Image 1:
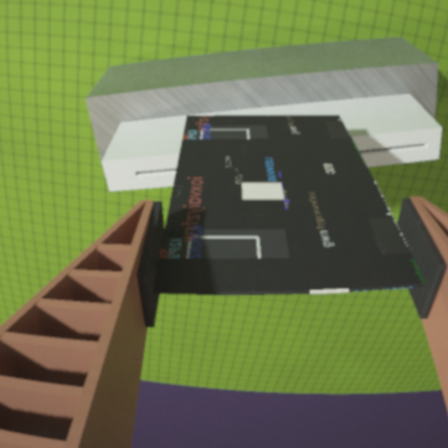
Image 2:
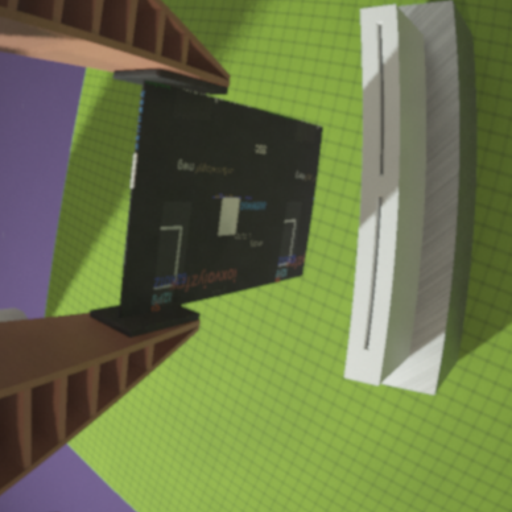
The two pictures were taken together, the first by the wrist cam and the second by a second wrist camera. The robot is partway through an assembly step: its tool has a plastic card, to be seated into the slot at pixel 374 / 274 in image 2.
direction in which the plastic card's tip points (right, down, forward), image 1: [0.05, -0.45, 0.89]
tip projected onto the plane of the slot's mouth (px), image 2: (322, 202)
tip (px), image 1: (263, 115)
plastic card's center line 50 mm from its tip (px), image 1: (278, 192)
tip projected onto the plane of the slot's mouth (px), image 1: (262, 107)
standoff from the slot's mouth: 7.4 mm
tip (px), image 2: (313, 202)
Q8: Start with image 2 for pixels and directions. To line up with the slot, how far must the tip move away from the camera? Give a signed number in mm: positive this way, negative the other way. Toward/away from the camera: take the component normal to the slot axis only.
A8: -16.6
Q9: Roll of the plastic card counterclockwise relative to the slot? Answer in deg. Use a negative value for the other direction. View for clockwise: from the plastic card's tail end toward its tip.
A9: -5.9
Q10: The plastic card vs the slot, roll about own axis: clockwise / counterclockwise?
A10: clockwise
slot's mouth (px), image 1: (205, 168)
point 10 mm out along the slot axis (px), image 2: (364, 278)
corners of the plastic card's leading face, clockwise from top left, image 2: (321, 130), (323, 130), (303, 272), (301, 271)
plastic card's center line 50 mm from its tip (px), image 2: (229, 202)
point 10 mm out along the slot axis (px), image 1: (203, 181)
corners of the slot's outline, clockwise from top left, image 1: (139, 172), (272, 160), (272, 162), (140, 175)
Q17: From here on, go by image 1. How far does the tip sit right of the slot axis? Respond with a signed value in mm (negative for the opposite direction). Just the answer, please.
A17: 22.2
